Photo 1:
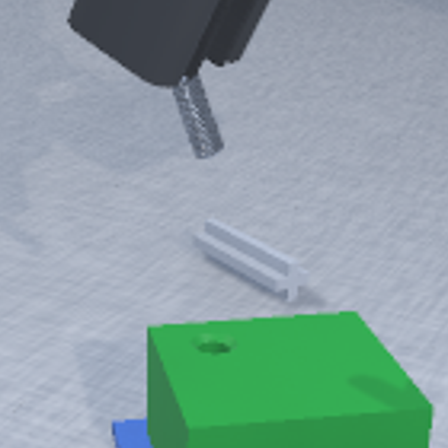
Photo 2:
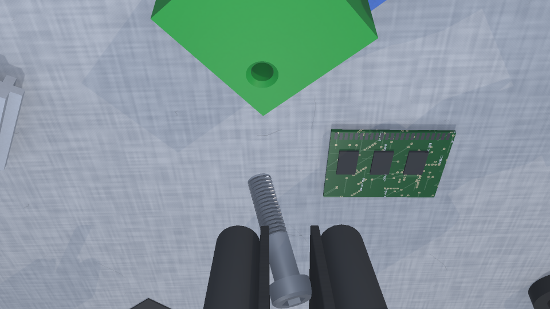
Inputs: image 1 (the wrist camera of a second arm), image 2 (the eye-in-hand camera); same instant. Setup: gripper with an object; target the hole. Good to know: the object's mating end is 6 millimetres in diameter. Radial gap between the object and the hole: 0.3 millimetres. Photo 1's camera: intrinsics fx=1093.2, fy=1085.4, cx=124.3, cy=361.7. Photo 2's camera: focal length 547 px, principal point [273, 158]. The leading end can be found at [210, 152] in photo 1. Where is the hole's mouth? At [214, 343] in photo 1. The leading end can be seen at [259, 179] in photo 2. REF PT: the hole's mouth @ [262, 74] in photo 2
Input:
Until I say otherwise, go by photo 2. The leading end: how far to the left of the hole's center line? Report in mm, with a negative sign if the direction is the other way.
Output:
+0.6

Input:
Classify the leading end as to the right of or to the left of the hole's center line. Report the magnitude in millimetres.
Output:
left, 0.6 mm

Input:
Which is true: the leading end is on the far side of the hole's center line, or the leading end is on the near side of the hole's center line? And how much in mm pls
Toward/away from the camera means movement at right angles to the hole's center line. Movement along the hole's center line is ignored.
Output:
far side, 2.6 mm

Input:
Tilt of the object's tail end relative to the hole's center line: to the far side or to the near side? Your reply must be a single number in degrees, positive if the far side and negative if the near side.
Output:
+15

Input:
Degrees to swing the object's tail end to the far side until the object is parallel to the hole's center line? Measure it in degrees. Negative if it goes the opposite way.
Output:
-15

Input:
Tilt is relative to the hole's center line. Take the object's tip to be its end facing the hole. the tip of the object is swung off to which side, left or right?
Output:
left

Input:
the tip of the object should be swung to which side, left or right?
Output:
right

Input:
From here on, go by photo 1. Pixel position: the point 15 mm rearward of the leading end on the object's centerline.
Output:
[183, 78]

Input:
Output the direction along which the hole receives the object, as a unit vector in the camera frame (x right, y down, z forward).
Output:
[0.01, 0.89, 0.46]

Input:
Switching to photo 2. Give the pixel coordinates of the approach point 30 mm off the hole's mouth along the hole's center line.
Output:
[261, 145]

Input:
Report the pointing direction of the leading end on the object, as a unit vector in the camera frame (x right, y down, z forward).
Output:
[-0.25, -0.84, 0.49]

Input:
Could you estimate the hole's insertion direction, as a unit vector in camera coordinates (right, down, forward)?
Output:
[-0.01, -0.70, 0.71]

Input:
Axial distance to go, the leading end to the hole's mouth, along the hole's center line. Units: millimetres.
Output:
39.1 mm

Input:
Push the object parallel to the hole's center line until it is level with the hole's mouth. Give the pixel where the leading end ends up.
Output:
[260, 81]

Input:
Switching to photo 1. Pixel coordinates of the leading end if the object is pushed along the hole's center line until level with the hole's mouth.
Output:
[204, 338]

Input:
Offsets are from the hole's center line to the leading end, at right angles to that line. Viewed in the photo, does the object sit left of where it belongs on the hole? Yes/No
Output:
Yes

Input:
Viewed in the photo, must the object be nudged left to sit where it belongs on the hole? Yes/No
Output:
No

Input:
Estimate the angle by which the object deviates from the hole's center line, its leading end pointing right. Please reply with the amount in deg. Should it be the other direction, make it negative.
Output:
+20

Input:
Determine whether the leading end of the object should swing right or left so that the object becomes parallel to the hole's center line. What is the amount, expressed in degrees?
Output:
left, 20°
